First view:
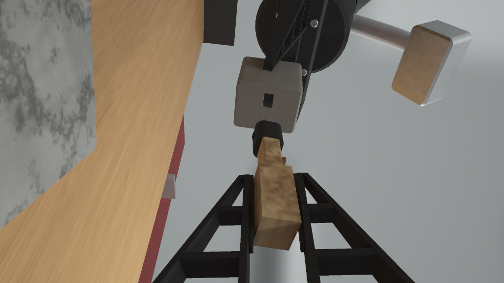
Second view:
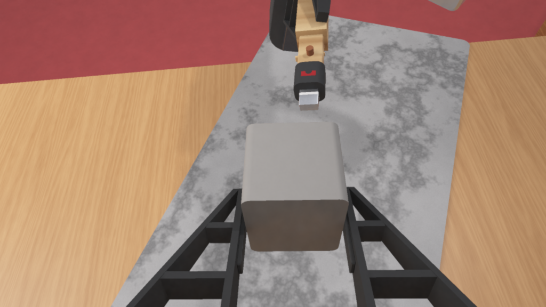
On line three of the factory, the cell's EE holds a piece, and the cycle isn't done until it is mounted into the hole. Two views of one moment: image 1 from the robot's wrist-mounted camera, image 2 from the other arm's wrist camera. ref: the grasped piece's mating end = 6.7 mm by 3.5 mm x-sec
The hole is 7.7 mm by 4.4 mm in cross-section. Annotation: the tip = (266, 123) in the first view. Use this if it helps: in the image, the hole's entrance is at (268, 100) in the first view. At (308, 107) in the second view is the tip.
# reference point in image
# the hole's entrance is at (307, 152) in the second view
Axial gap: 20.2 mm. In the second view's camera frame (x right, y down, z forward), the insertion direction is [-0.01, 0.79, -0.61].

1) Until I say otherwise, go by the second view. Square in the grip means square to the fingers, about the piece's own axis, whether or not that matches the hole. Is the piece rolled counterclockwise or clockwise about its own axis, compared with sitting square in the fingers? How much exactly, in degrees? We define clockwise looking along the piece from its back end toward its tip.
clockwise, 17 deg
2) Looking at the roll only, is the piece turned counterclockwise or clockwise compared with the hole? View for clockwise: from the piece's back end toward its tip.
clockwise
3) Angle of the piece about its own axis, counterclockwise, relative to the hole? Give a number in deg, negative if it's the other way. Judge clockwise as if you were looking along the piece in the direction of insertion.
-7
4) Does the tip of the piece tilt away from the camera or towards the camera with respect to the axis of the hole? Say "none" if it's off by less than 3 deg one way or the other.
away
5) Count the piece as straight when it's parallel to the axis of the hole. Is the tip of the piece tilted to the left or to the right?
The tip is tilted to the left.
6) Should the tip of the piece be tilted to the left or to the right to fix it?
The tip should be tilted to the right.
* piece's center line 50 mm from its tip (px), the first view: (274, 212)
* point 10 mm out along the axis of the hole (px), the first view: (266, 112)
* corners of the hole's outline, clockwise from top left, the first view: (264, 93), (273, 94), (271, 108), (262, 106)
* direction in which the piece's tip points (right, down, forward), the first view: [-0.01, -0.57, 0.82]
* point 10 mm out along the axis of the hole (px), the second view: (306, 129)
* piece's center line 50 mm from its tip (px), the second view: (313, 15)
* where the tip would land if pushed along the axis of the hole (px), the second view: (311, 152)
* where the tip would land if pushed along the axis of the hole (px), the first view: (268, 98)
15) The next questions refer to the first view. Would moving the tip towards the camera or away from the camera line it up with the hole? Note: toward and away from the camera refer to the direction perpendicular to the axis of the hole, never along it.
away
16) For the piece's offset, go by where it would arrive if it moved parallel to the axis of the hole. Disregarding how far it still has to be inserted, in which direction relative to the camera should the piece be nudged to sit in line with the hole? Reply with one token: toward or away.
away
